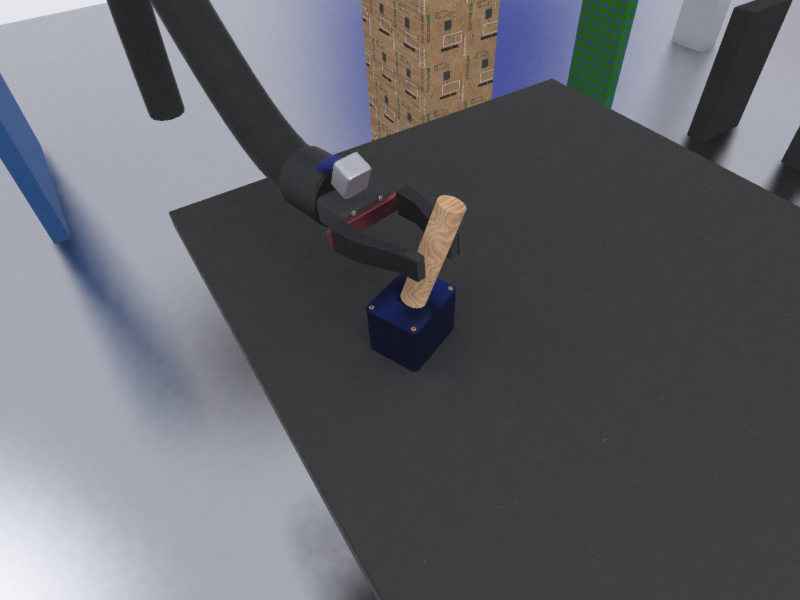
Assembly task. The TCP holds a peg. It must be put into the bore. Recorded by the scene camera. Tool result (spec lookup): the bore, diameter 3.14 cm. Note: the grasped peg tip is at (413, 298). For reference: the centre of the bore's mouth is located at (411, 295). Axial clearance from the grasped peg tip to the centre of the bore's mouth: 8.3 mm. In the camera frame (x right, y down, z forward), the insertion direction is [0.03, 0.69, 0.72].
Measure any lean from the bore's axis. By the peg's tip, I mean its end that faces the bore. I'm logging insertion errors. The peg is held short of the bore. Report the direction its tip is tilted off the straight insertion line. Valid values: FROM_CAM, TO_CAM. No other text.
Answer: TO_CAM
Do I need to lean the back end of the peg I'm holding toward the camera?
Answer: Yes.
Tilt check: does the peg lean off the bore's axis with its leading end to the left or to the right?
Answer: Left
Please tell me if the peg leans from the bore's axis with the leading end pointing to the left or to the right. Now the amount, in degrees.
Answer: Left, 18°
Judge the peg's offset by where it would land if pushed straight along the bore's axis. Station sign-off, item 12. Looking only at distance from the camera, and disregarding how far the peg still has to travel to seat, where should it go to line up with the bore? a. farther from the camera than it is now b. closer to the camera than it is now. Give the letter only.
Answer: a
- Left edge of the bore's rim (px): (396, 295)
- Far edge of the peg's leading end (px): (412, 289)
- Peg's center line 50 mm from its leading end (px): (429, 259)
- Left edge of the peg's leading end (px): (400, 296)
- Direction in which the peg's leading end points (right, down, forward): [-0.27, 0.71, 0.65]
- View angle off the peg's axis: 50°
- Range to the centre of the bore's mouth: 54.8 cm
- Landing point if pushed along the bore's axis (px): (413, 304)
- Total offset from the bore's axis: 13.0 mm
